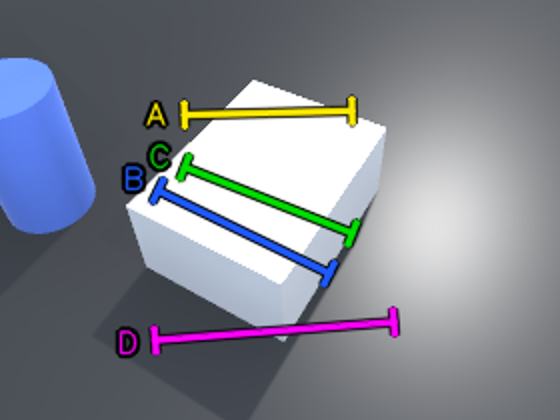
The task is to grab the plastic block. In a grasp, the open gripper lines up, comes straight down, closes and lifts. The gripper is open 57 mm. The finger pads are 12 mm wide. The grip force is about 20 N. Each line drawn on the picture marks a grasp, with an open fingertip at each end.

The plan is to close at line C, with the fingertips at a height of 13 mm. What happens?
It's held firmly, and lifts cleanly.
